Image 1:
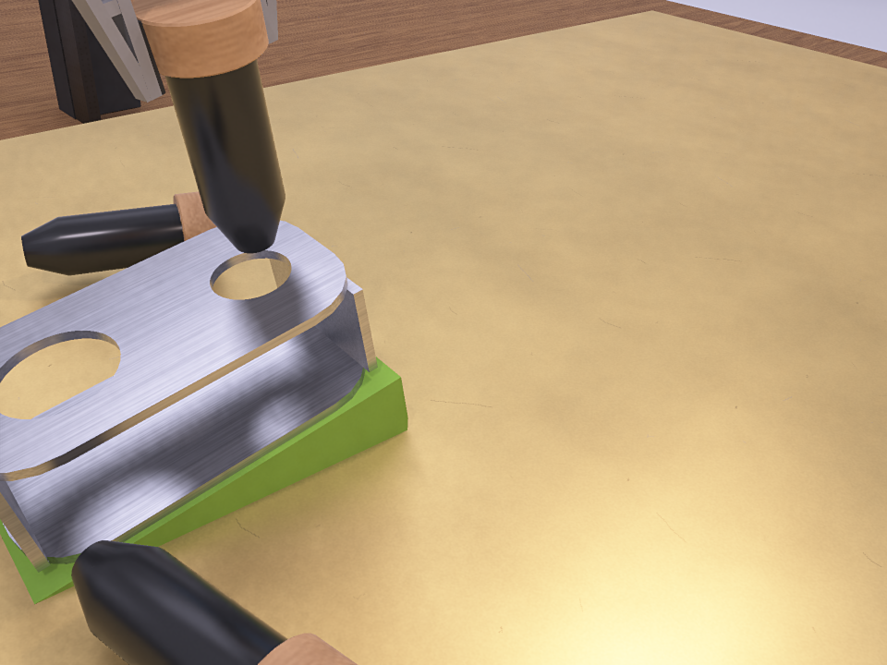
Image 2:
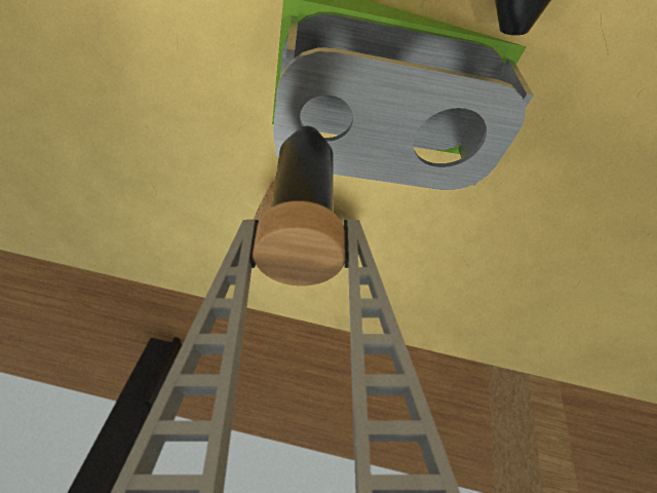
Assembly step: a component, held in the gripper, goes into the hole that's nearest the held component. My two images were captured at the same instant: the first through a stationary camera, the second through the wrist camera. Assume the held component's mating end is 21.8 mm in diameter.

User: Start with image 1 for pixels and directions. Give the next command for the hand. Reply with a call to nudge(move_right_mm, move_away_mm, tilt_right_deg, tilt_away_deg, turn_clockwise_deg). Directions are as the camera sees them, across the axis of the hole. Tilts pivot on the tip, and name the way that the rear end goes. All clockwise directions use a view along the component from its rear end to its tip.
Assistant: nudge(-3.6, -9.5, -2, 2, 0)
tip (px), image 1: (255, 241)
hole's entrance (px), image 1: (250, 274)
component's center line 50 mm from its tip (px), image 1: (212, 70)
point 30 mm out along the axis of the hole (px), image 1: (221, 177)
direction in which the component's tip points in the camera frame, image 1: [0.06, 0.74, 0.67]
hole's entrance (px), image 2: (326, 119)
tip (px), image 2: (307, 137)
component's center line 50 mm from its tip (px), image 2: (301, 221)
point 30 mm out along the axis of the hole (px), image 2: (326, 167)
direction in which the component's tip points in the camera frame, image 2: [0.01, -0.76, 0.65]
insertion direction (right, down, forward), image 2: [0.00, -0.79, 0.62]
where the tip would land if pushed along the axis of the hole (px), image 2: (307, 132)
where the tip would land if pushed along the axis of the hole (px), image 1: (258, 252)
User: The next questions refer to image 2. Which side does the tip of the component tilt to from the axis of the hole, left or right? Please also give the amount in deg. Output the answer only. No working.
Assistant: 0°
